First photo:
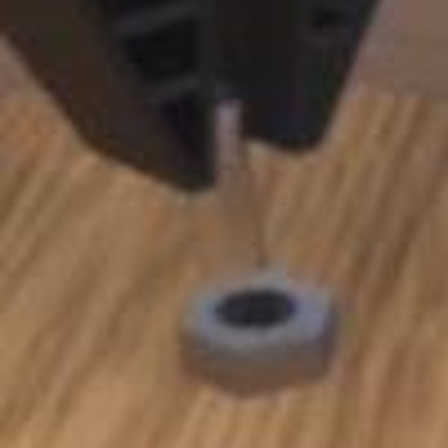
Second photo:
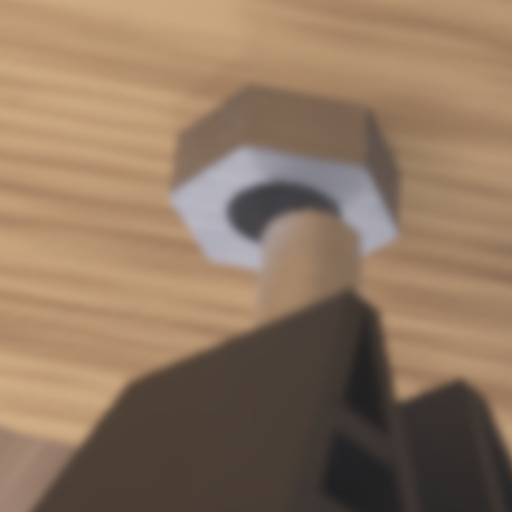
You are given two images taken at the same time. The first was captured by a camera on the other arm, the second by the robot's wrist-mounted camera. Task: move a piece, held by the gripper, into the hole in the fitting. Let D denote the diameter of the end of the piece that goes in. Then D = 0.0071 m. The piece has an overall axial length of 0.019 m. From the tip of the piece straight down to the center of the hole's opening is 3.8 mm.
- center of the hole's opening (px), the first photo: (256, 308)
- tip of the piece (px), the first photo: (233, 266)
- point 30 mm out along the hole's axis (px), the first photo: (241, 29)
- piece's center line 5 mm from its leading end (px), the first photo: (226, 222)
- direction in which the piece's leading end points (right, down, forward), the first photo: [0.09, 0.80, 0.59]
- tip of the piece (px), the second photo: (312, 244)
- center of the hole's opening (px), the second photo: (284, 216)
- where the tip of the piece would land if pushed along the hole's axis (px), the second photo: (315, 201)
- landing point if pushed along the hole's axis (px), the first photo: (236, 299)
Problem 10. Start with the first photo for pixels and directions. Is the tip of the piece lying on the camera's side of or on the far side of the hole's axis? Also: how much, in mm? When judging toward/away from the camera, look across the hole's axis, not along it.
2.3 mm to the far side
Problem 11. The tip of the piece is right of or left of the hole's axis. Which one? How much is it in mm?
2.0 mm left
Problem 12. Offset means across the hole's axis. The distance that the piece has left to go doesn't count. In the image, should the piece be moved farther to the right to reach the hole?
Yes
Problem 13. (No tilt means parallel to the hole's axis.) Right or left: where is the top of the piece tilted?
left
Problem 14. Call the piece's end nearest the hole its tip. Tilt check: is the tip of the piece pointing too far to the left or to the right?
right
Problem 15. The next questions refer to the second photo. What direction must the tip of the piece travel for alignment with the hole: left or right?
left
